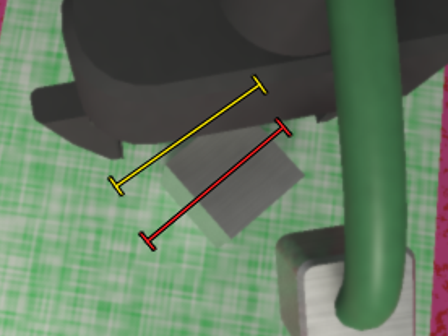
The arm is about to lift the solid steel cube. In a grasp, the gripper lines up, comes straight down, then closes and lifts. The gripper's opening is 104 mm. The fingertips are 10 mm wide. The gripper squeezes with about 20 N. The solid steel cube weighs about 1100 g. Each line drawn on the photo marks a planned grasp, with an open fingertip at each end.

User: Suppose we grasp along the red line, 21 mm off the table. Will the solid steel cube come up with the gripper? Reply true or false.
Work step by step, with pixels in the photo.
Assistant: Open fingertips: (147, 241) and (283, 127)
Way in: clear.
The fingers overlap it by 31 mm from their tips.
Width at the pads: 51 mm
Once gripped, the pads press on it head-on.
Weight: about 1100 g
Center of mass: (227, 180), 3 mm horizontally from the middle of where it's gripped
The pads can hold that.
Answer: true
